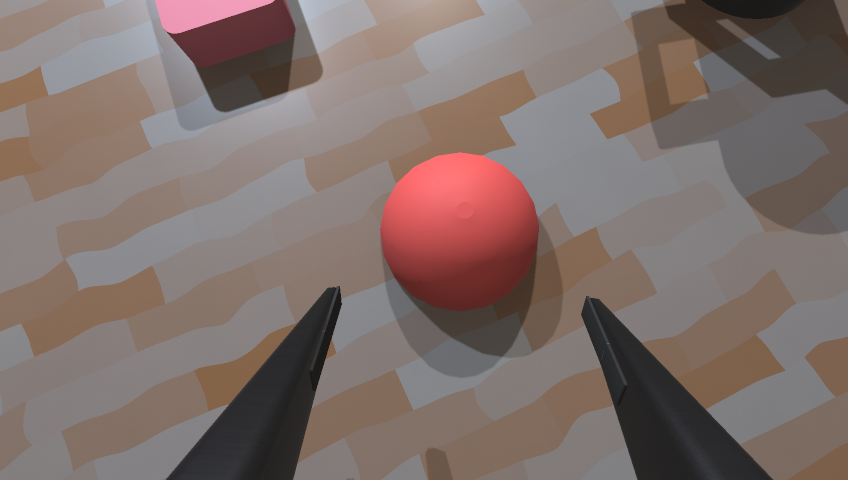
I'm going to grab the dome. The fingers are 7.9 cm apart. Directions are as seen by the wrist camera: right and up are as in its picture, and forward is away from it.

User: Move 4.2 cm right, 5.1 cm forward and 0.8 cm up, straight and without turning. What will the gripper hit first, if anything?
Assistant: The dome

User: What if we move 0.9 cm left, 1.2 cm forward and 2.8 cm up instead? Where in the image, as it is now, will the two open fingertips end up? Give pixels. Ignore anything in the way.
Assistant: (322, 210) and (545, 219)
